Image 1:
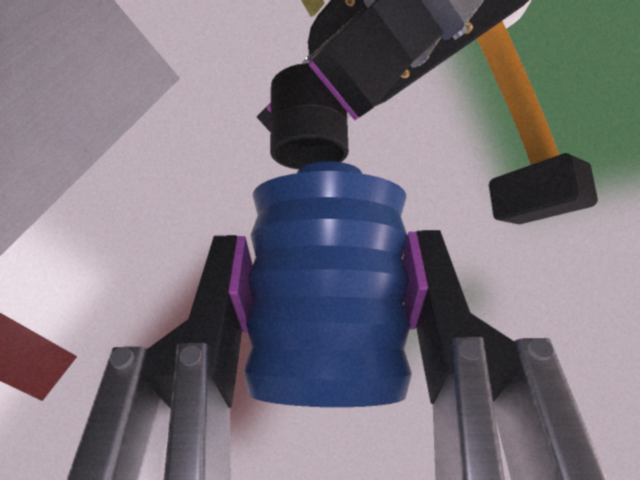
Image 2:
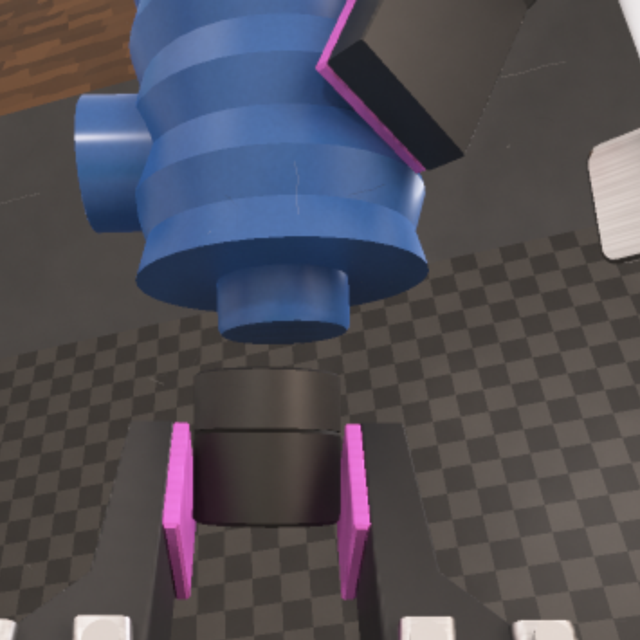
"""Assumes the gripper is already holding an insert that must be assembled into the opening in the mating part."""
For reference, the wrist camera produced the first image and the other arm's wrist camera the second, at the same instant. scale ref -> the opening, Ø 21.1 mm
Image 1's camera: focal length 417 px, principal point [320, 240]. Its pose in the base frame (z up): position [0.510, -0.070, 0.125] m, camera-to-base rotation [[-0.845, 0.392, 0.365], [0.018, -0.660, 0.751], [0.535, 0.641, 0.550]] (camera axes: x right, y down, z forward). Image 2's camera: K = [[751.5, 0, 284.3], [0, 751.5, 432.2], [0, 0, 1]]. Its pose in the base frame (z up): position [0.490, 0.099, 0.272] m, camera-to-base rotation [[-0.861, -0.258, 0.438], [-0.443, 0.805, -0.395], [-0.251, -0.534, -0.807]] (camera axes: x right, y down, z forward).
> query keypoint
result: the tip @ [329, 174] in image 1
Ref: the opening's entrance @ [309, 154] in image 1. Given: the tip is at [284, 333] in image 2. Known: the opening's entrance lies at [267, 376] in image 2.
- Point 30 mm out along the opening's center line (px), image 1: [311, 249]
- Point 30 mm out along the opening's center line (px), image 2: [269, 197]
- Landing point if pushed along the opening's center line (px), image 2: [284, 372]
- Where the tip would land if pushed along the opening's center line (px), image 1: [328, 155]
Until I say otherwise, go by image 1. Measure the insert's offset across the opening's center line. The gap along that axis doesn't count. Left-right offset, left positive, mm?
-6.0 mm
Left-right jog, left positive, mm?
6.0 mm
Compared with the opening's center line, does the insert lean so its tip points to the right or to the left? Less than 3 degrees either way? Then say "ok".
ok
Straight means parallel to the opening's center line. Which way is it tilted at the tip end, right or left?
right
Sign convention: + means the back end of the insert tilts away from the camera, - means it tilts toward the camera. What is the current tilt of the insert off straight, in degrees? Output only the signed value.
+2
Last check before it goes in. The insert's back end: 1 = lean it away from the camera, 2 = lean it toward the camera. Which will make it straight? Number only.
2
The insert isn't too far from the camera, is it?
Yes, it is.
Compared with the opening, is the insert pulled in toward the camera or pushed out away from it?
Pushed out
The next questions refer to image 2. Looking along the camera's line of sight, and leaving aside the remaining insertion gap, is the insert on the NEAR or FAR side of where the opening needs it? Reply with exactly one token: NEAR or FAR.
NEAR
